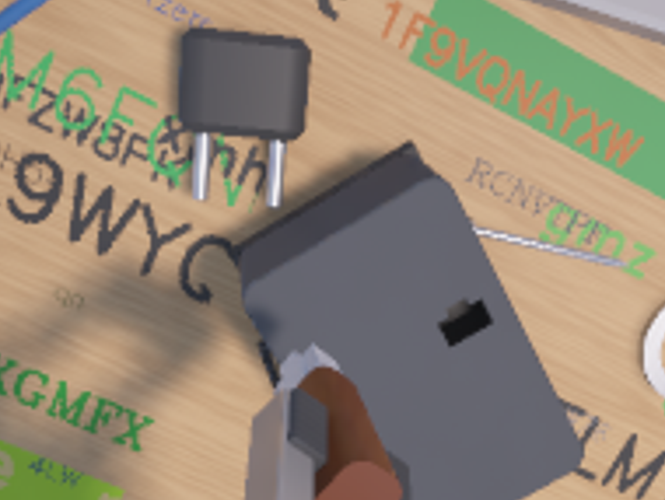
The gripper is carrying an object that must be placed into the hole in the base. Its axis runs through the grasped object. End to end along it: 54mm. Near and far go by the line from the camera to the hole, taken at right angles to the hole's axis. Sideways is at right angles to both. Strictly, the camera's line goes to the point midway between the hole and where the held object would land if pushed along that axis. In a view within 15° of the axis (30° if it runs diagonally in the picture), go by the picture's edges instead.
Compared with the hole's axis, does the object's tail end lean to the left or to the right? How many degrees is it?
1 deg right

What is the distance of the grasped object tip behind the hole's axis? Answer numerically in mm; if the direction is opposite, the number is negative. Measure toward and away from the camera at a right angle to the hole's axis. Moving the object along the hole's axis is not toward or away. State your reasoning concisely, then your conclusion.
Tip at [306, 372], hole at [465, 323]
Gap along the axis ≈ 30.9 mm
Pushed straight in, it lands at [294, 327]
Its miss has a component of 76.2 px toward the viewer
Scale that way ≈ 3.92 px/mm
Offset = 76.2 / 3.92 = 19.4 mm
Answer: -19.4

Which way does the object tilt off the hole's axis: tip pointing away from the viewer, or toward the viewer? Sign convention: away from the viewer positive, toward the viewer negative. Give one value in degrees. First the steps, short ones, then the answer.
Tip at [306, 372]
50 mm back along its center line: [349, 492]
If it were straight, that would be at [333, 478]
The difference has a component of 20.0 px away from the viewer
At about 5.34 px/mm, that's 20.0 / 5.34 = 3.7 mm
Its tail end leans asin(3.7 / 50) = 4° that way, so its tip points toward the viewer
Answer: -4

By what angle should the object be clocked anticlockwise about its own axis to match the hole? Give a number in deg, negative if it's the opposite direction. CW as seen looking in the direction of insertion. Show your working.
Across its tip, its midline runs from [289, 392] to [324, 352]
Matched to the hole, that would run from [282, 386] to [330, 358]
So it's rolled about 20° anticlockwise
Answer: -20

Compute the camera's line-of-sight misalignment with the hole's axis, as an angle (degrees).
23

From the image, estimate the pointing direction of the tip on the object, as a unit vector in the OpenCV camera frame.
[-0.17, -0.48, 0.86]
